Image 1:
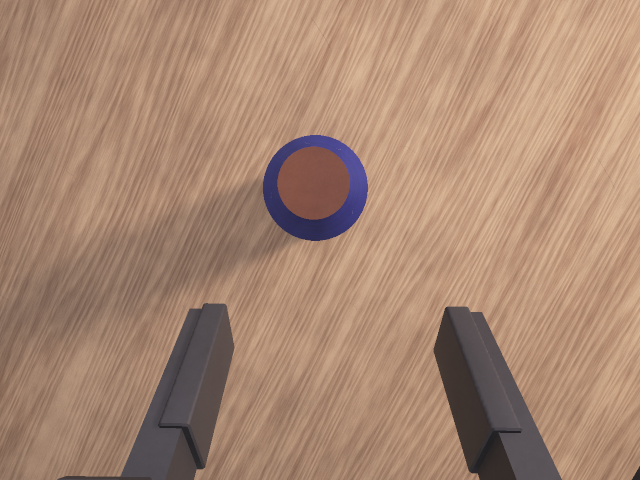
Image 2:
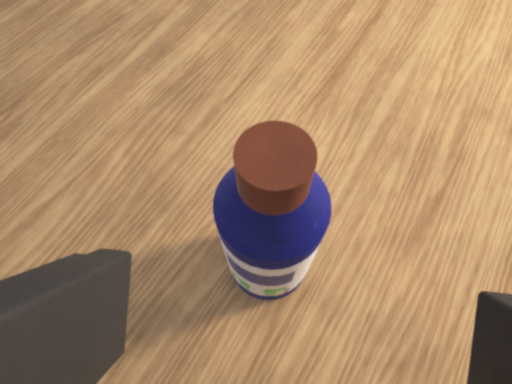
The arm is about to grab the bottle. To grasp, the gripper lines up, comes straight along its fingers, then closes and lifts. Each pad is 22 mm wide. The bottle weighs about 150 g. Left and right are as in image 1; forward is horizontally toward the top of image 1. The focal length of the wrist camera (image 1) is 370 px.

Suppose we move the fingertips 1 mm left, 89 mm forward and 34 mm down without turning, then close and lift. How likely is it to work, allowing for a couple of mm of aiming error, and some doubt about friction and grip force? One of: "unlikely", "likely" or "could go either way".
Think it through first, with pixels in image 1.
Open fingertips: (243, 103) and (416, 105)
Their height above the table: 104 mm
Way in: clear.
The fingers overlap it by 32 mm from their tips.
They only catch its edge, so the first finger pushes it aside.
Answer: unlikely

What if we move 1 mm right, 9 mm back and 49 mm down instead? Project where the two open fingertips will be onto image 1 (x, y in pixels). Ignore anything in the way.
(258, 313) and (409, 315)

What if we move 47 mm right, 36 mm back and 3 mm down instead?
(356, 415) and (554, 418)

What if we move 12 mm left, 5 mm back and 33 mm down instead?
(222, 314) and (388, 316)

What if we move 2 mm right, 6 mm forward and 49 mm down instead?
(258, 284) and (411, 286)
